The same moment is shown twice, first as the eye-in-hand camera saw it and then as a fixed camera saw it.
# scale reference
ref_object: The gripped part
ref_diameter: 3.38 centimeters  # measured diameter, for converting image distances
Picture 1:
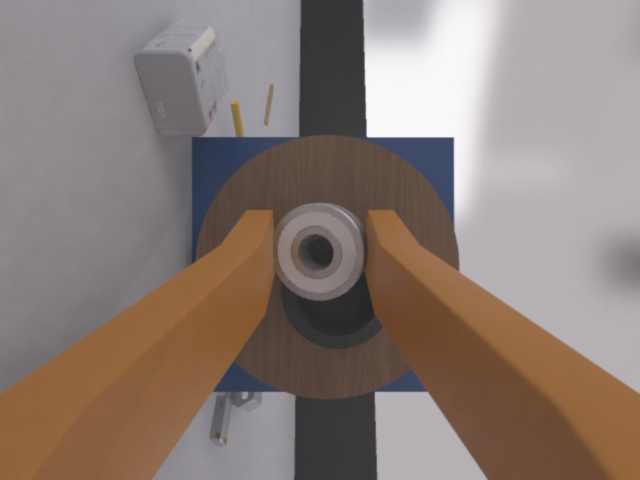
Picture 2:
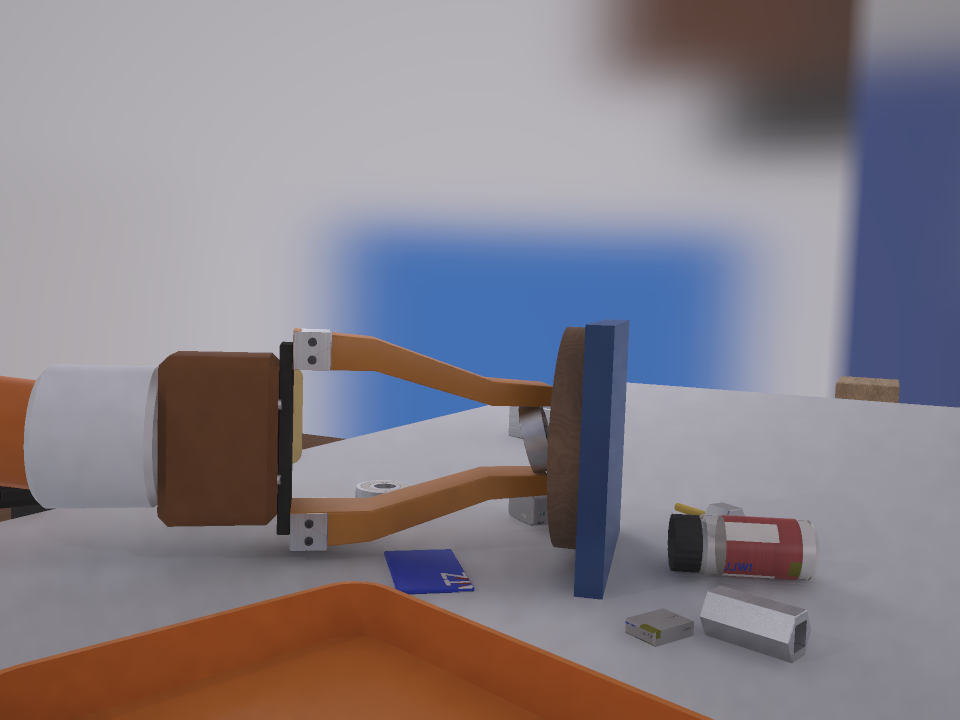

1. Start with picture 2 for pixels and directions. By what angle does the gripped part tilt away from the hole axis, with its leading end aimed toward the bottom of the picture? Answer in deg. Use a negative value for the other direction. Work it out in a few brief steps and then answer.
Leading end at [548, 435]
10 mm back along its center line: [528, 439]
If it were straight, that would be at [528, 433]
The difference has a component of 6.0 px toward the bottom of the picture
At about 2.04 px/mm, that's 6.0 / 2.04 = 2.9 mm
Its tail end leans asin(2.9 / 10) = 17° that way, so its leading end points toward the top of the picture
=> -17

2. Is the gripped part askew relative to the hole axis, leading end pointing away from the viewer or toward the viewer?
Away

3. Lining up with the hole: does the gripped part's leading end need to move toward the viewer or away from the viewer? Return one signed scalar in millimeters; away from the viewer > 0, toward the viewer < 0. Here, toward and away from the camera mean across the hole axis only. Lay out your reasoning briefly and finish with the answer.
Leading end at [548, 435], hole at [558, 429]
Gap along the axis ≈ 7.0 mm
Pushed straight in, it lands at [562, 436]
Its miss has a component of 4.7 px away from the viewer
Scale that way ≈ 0.26 px/mm
Offset = 4.7 / 0.26 = 18.1 mm
=> -18.1

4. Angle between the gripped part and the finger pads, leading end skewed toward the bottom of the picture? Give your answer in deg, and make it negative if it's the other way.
-16
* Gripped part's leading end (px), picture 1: [324, 248]
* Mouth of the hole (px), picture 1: [338, 292]
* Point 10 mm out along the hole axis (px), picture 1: [339, 296]
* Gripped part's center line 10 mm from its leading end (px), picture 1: [316, 252]
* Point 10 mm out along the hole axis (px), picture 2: [537, 428]
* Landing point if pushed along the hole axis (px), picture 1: [324, 247]

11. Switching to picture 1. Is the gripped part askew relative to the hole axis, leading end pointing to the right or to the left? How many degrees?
Right, 16°

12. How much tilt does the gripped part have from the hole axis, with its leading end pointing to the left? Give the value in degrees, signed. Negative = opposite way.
-16
